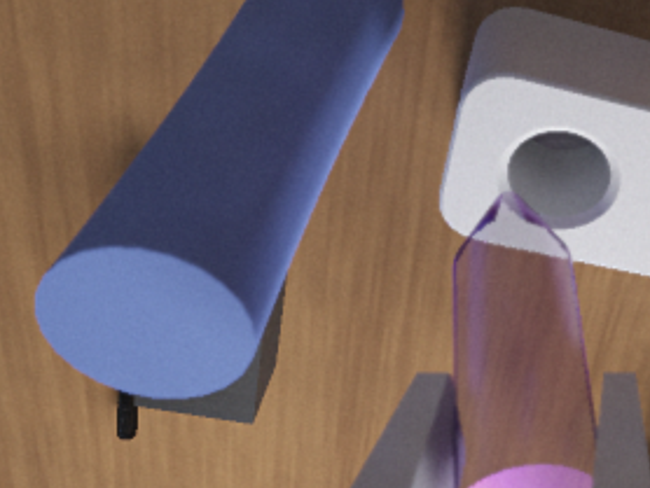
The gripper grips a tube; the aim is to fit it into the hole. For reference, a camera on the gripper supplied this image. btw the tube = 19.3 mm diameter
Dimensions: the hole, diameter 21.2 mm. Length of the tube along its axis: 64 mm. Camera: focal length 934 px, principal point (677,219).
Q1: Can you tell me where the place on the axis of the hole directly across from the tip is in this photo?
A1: (554,245)

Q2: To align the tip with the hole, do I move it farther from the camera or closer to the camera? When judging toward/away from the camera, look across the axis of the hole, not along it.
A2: farther

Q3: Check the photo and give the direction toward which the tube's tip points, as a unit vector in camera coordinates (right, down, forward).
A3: [-0.18, -0.63, 0.75]

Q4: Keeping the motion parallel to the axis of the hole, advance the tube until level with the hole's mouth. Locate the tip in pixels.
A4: (516,138)

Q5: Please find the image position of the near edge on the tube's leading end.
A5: (509,191)

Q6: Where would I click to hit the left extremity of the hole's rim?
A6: (506,174)

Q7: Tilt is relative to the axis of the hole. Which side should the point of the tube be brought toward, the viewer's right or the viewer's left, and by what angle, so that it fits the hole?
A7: The viewer's right, 7°

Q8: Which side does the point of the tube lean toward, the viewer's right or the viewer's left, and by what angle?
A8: The viewer's left, 7°

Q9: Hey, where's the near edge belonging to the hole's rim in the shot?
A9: (563,135)

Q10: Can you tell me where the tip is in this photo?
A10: (508,202)

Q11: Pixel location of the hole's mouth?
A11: (558,180)

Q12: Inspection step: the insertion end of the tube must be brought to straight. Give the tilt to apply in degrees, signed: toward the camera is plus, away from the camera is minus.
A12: -3°

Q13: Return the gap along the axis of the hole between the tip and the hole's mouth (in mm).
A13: 22
